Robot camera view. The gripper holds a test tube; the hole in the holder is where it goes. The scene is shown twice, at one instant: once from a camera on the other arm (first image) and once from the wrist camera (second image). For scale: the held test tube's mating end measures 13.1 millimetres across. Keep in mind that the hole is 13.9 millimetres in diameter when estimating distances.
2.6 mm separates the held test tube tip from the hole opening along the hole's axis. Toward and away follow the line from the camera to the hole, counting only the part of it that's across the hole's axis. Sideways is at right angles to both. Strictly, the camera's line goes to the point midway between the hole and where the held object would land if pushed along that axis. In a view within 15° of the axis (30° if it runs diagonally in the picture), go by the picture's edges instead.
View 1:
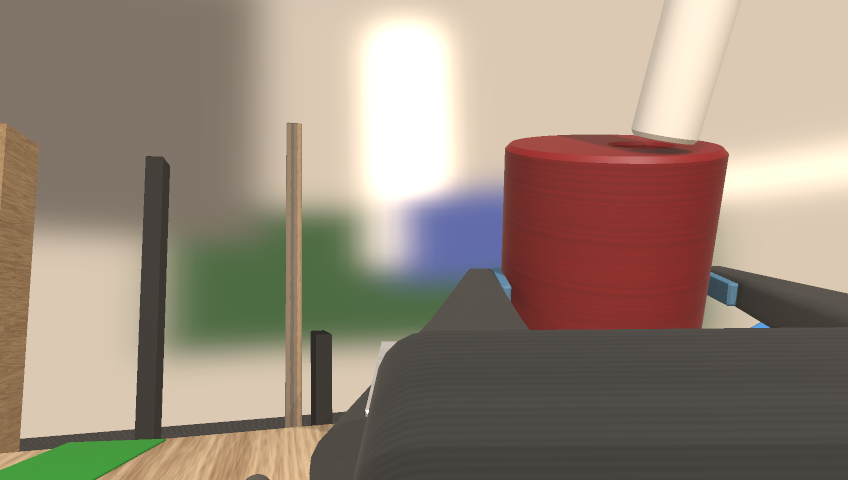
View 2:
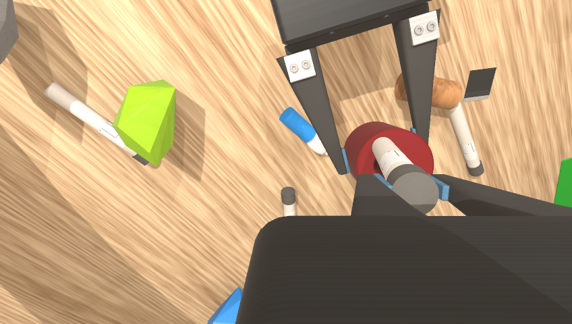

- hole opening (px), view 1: [641, 144]
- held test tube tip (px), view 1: [662, 139]
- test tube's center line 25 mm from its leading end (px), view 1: [699, 8]
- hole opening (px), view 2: [385, 165]
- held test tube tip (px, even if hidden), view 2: [382, 147]
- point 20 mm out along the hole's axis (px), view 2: [394, 172]
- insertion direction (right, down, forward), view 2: [0.01, -0.20, 0.98]
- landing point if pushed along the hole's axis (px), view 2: [381, 146]
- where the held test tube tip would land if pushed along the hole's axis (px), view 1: [661, 151]

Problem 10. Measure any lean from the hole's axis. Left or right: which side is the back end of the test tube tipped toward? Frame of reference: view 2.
Left

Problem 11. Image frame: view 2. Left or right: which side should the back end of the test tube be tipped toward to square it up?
Right

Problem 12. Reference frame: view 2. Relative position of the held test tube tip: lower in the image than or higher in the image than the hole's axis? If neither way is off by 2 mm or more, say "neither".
higher

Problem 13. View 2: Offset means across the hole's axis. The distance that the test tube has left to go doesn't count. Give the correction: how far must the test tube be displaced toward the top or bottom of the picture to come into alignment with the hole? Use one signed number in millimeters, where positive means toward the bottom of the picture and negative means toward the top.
+12 mm

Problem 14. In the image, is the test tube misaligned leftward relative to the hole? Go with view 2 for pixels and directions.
Yes
